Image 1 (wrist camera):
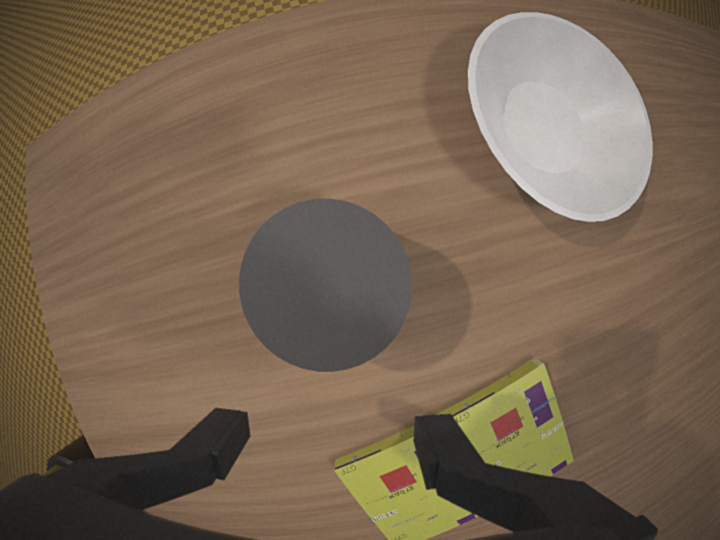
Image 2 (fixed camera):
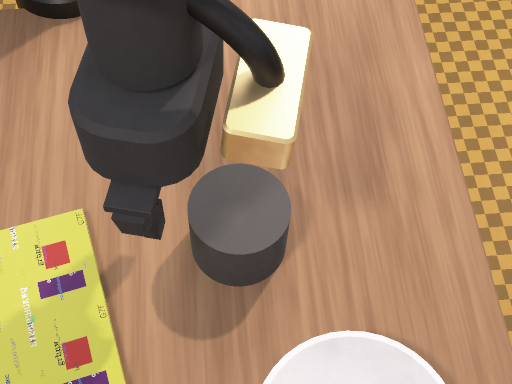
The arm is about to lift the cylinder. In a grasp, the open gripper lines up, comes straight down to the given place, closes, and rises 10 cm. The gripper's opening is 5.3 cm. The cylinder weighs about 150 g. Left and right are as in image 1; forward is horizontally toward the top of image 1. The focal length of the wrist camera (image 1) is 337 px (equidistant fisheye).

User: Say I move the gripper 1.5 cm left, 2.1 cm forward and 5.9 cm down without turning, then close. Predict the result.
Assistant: A finger hits the cylinder on the way in.

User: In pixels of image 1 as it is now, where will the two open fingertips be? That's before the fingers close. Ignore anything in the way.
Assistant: (255, 323) and (365, 325)
